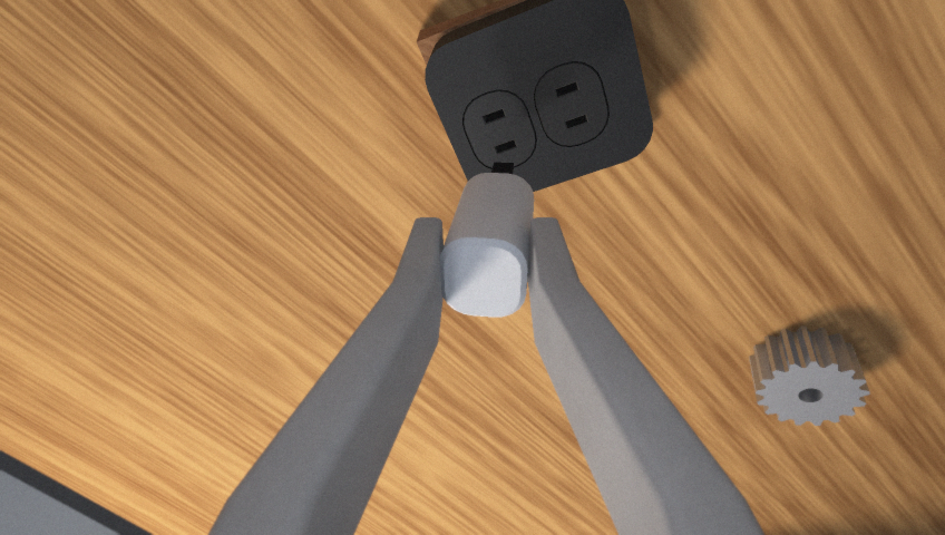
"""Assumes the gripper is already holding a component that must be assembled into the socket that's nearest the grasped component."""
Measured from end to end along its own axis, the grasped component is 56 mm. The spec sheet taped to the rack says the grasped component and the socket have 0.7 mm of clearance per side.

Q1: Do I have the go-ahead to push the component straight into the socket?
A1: No. Swing the component's tail end 5 deg right, pivoting on its tip. Twist it 21 deg counterclockwise, as seen from its tail end. Shift the component 0.001 m left and 0.003 m to the near side. Then guide it straight in.
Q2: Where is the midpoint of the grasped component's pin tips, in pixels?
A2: (503, 182)
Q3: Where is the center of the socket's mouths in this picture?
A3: (499, 131)
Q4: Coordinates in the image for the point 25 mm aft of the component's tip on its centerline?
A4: (495, 219)
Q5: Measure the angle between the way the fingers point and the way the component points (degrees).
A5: 7 deg
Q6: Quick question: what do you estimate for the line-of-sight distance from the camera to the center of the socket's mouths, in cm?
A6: 20.7 cm
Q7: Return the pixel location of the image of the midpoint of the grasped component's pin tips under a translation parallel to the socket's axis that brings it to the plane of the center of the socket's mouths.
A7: (502, 139)
